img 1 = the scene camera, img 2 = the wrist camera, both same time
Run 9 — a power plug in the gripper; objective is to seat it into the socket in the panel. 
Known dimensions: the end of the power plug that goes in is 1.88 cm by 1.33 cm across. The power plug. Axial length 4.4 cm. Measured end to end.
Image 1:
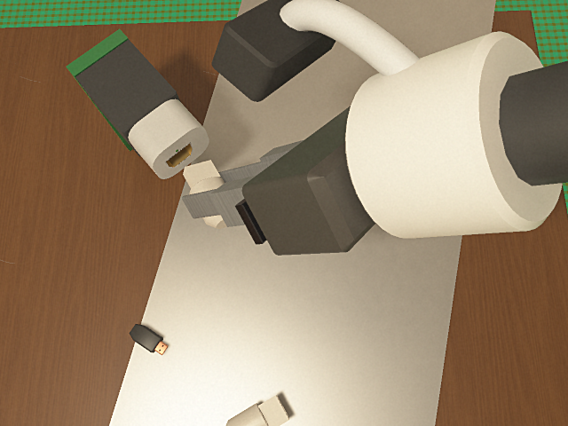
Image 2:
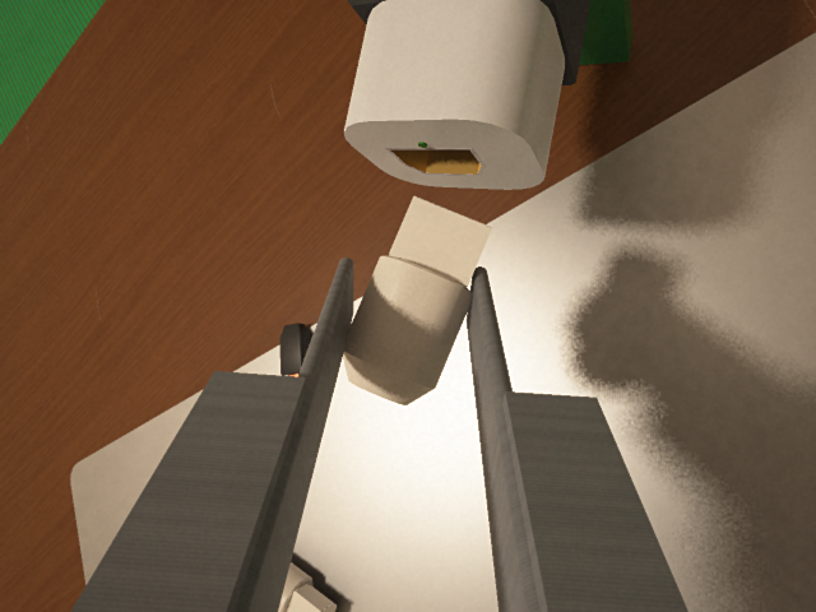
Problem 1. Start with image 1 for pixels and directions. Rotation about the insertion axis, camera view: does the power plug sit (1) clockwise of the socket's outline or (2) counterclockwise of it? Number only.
1
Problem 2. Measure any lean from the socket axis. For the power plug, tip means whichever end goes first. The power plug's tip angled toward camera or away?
away
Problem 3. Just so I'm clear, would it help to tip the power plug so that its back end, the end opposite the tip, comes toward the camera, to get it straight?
No
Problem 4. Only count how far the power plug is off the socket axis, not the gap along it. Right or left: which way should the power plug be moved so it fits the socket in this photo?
left
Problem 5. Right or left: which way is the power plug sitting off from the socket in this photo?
right
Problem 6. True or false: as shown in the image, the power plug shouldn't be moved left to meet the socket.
False
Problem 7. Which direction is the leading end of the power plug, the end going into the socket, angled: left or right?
right
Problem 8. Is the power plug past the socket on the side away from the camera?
Yes
